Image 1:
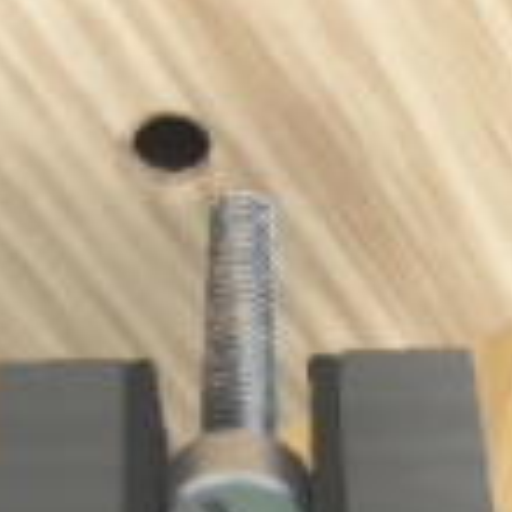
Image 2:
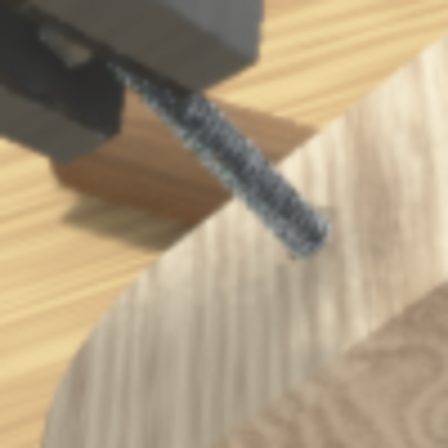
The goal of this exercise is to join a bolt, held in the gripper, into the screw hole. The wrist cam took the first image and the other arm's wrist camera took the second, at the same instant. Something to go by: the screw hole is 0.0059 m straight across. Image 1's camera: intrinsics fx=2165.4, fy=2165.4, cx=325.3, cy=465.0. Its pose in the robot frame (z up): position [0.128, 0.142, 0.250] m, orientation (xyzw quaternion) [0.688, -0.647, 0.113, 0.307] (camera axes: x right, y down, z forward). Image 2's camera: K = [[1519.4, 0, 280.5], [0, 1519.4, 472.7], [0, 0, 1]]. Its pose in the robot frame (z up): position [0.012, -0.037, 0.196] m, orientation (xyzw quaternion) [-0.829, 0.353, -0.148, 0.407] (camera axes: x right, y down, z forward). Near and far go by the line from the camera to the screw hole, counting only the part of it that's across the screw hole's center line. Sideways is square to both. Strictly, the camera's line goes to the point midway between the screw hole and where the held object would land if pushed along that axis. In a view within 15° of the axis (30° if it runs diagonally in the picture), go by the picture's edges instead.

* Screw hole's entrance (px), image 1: (170, 157)
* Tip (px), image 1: (241, 215)
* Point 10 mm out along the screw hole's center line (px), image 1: (166, 238)
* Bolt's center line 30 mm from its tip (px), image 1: (237, 490)
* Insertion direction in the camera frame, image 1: [-0.02, -0.65, 0.76]
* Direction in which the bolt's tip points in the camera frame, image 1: [-0.02, -0.65, 0.76]
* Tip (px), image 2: (314, 242)
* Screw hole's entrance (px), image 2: (303, 234)
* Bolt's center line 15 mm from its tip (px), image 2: (214, 139)
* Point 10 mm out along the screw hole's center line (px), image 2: (240, 168)
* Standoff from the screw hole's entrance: 1.3 mm
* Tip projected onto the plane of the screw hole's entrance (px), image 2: (322, 251)
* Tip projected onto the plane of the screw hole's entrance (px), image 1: (241, 205)
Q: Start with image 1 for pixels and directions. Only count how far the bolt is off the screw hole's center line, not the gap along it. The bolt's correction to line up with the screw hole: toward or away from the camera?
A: Toward
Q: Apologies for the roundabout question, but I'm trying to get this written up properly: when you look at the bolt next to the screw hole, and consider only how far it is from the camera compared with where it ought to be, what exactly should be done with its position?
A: Move it closer to the camera
